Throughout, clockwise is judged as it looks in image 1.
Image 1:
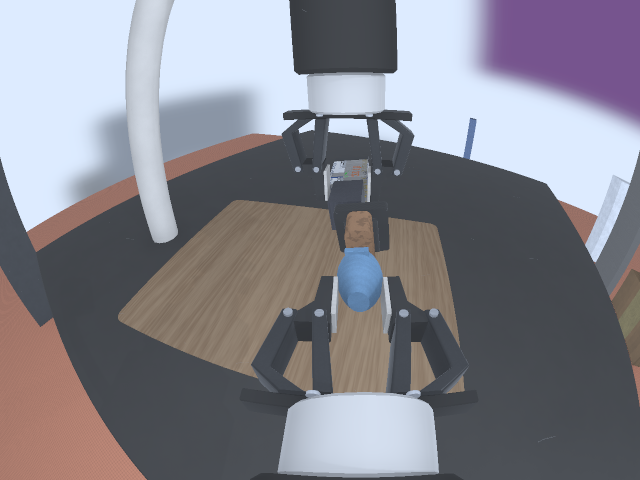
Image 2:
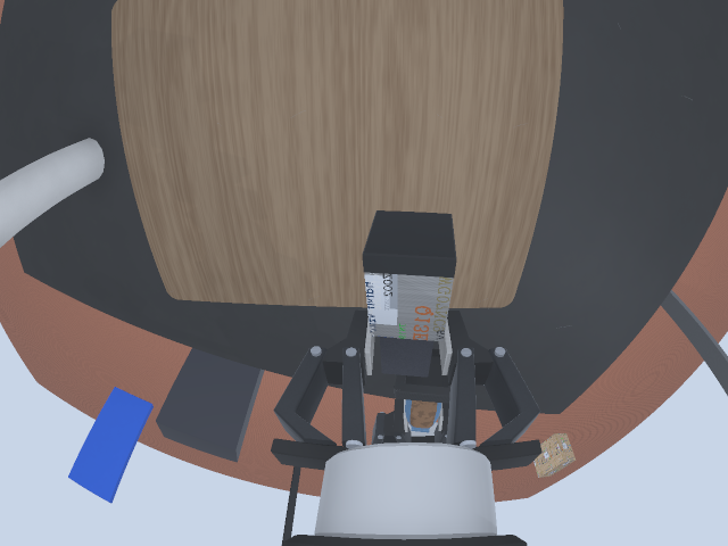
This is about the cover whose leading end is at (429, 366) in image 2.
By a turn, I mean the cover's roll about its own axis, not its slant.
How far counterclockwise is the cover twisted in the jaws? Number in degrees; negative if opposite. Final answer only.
7

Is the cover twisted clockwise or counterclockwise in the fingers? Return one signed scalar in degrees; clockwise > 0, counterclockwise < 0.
-7
